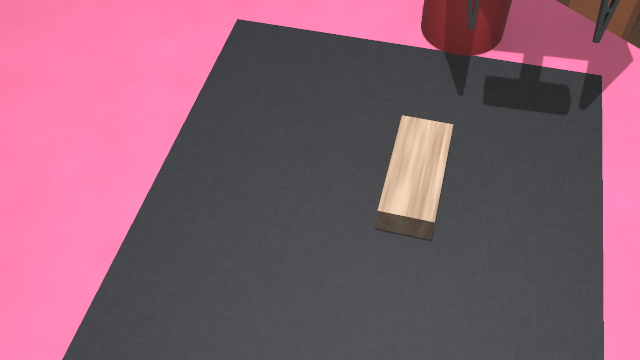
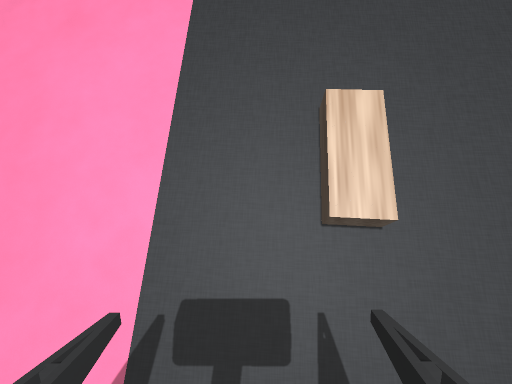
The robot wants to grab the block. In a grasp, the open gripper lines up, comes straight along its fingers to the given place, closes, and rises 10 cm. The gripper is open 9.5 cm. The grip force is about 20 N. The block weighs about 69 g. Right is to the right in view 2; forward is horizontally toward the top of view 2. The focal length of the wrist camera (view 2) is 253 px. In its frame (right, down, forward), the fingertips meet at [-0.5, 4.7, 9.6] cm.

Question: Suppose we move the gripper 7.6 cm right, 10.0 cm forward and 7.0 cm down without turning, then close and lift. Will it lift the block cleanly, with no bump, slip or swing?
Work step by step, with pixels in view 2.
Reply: Open fingertips: [290, 158] and [417, 154]
Their height above the table: 1.6 cm
Way in: clear.
The fingers overlap it by 1.1 cm from their tips.
Width at the pads: 4.5 cm
Once gripped, the pads press on it about 5° from head-on.
Weight: about 69 g
Center of mass: [352, 156]
The pads can hold that.
Answer: Yes

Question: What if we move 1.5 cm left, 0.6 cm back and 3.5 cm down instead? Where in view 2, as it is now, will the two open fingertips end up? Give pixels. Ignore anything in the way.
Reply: [127, 320] and [314, 318]

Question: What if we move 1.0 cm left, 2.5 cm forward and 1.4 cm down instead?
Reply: [125, 254] and [330, 250]

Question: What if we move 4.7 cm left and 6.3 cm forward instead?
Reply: [46, 168] and [248, 162]
